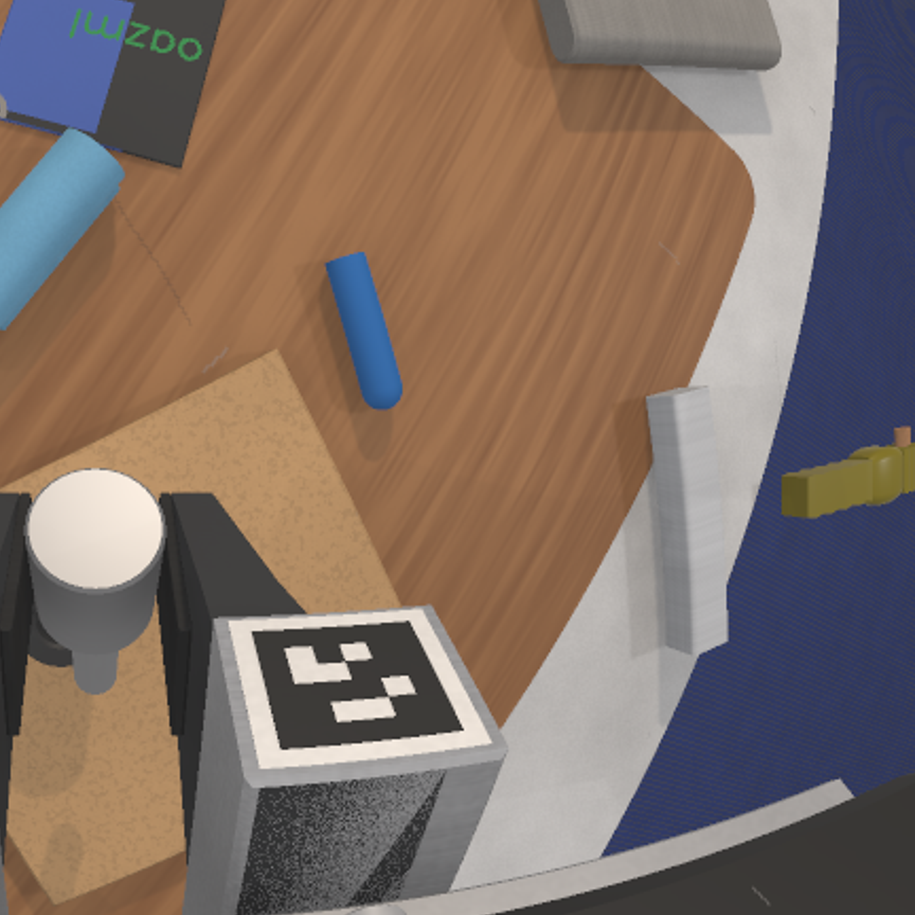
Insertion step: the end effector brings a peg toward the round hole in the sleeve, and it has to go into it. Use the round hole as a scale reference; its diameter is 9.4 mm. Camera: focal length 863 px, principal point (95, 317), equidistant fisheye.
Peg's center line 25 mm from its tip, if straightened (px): (99, 723)
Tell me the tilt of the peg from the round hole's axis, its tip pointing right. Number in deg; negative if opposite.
+0.8
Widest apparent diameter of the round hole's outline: 51 px
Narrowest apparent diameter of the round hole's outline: 48 px
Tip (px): (95, 674)
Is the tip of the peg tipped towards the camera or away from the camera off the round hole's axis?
Away
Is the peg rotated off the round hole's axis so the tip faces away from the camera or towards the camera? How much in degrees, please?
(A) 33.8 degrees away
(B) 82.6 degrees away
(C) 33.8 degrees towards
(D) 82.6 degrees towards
A
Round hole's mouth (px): (60, 621)
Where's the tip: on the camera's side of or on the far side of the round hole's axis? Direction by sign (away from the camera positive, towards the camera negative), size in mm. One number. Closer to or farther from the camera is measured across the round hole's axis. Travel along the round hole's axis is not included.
+8.0
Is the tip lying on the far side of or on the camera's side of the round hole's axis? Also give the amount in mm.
8.0 mm to the far side
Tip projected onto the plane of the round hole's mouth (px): (94, 661)
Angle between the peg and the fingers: 57.0 degrees
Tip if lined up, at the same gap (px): (59, 632)
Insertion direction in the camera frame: [-0.02, 0.11, 0.99]
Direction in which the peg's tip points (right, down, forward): [0.00, 0.64, 0.77]
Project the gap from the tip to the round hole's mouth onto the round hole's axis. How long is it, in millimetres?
Hard to tell when looking along the axis: probably 0 to 11 mm. A side view would settle it.
